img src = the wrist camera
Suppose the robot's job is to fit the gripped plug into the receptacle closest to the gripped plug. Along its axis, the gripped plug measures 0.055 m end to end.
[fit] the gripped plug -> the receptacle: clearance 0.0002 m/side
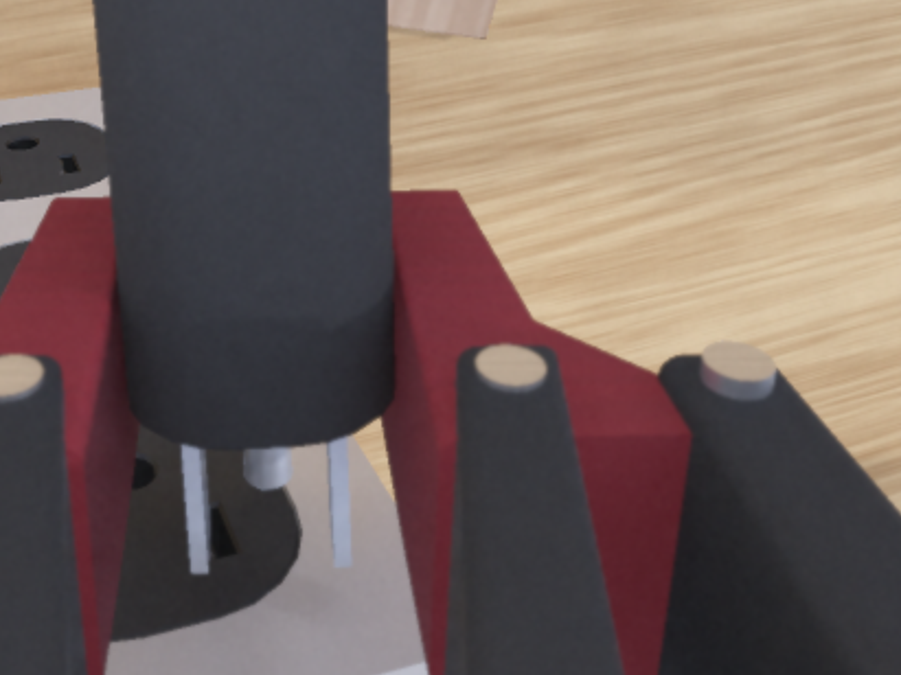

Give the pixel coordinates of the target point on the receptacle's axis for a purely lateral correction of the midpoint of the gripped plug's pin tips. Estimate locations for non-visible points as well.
[141, 489]
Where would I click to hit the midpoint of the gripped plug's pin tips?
[269, 515]
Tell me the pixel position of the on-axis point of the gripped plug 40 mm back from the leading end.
[247, 115]
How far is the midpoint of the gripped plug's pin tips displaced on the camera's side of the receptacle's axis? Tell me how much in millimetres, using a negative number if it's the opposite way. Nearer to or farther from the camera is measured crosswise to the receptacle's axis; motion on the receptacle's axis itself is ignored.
4.7
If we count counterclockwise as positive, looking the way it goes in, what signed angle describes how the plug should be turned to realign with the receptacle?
17°
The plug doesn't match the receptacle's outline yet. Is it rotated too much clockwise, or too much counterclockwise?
It's rotated too much clockwise.
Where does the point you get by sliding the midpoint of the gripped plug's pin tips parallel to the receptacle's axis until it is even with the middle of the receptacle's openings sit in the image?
[270, 535]
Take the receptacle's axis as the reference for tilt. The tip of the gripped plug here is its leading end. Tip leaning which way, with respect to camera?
Toward the camera.
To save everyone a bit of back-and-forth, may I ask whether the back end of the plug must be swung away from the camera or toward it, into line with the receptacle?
Toward
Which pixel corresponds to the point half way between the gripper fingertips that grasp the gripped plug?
[257, 297]
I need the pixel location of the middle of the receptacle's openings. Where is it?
[142, 508]
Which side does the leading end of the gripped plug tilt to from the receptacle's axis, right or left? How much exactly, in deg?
right, 1°
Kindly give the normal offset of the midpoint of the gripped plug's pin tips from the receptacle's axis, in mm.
13.2 mm
